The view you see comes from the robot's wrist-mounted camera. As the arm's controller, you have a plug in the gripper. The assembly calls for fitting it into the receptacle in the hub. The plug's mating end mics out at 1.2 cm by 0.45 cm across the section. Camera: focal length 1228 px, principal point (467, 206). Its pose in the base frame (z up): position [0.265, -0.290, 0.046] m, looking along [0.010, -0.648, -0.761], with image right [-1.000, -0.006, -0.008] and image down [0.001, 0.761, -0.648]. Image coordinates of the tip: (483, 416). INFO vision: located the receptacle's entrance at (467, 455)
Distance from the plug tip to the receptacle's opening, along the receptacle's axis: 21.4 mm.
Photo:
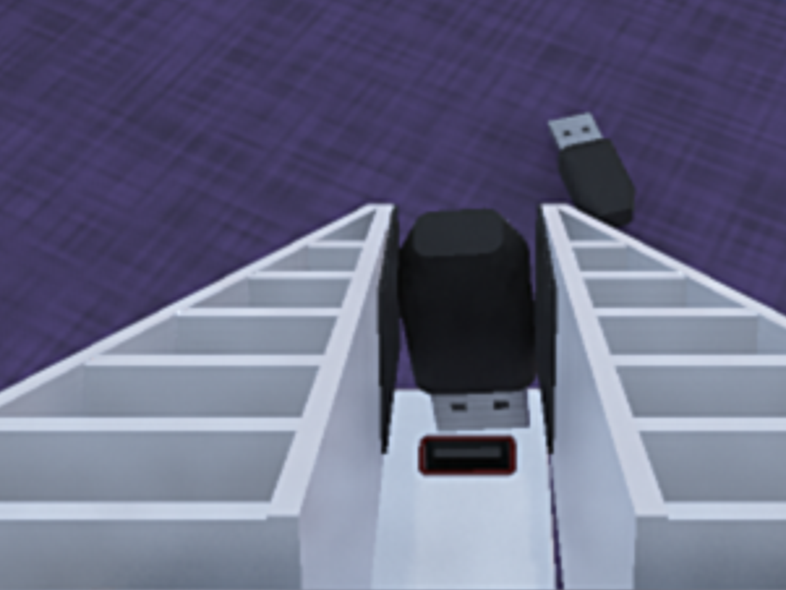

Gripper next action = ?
Swing the plug's top 4.5° to the right and 2.9° toward the viewer, pivoting on its tip. Shift the plug 2.2 mm to the left and 6.2 mm away from the viewer. Then push it straight in.
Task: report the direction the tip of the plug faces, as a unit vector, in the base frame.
[-0.08, 0.05, -1.00]
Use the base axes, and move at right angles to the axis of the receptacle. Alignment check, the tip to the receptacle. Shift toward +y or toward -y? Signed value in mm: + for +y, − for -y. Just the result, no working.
-6.2
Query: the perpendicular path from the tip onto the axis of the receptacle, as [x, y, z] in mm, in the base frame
[2.2, -6.2, 0.0]
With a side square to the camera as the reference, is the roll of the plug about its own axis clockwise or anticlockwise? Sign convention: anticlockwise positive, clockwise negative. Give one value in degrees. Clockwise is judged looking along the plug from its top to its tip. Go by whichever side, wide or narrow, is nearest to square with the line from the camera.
-6.1
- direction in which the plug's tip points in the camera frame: [0.09, 0.68, 0.72]
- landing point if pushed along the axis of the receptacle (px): (483, 494)
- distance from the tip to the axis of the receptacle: 6.6 mm
